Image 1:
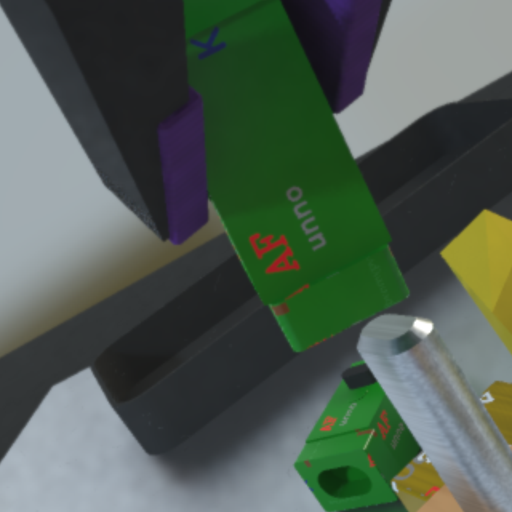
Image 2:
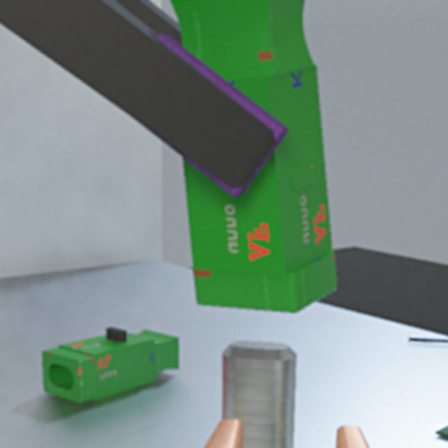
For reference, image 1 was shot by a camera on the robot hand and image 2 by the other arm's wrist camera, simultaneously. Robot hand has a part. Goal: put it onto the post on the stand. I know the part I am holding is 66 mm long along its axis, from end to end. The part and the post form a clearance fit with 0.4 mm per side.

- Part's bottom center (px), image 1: [333, 298]
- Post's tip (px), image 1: [387, 326]
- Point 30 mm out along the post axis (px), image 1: [295, 182]
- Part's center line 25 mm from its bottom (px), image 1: [270, 167]
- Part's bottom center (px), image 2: [266, 296]
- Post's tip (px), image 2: [259, 345]
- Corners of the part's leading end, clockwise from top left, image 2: [193, 305], [240, 281], [339, 288], [297, 314]
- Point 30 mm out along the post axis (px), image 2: [262, 213]
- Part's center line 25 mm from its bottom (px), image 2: [256, 188]
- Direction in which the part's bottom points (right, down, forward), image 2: [0.11, 0.93, 0.35]
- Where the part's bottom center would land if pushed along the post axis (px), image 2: [265, 339]
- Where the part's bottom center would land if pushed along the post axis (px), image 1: [364, 346]
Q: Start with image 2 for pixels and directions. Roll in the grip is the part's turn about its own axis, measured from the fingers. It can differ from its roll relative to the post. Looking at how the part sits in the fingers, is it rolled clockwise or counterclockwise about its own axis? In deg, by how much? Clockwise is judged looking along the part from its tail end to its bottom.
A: 21 deg clockwise
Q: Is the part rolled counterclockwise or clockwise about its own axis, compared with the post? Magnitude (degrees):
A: 21 deg clockwise
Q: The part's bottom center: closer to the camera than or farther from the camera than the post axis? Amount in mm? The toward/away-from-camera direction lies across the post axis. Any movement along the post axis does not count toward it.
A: 5.3 mm farther
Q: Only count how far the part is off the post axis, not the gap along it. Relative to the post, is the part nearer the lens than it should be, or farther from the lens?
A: Farther
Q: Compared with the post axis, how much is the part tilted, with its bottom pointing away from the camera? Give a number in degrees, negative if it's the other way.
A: +4
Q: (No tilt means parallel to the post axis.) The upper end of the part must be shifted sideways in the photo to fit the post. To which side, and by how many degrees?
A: Right, 6°
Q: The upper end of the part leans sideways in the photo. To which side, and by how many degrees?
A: Left, 6°
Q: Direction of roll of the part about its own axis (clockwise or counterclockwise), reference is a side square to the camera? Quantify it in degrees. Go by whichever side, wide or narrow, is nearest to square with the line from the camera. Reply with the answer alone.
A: 32 deg clockwise
